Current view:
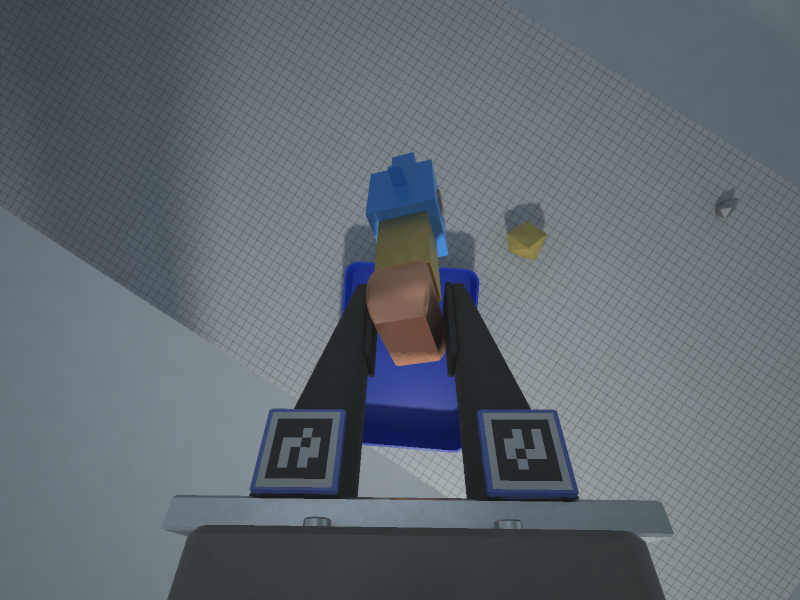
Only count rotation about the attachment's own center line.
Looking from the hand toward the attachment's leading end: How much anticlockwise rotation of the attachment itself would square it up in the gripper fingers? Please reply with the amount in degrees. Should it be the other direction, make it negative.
-14
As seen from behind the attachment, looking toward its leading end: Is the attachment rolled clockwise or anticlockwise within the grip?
Anticlockwise
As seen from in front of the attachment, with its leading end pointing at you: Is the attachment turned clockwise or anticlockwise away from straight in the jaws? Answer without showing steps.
Clockwise
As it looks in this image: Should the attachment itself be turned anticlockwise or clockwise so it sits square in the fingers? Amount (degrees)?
Clockwise, 14 degrees
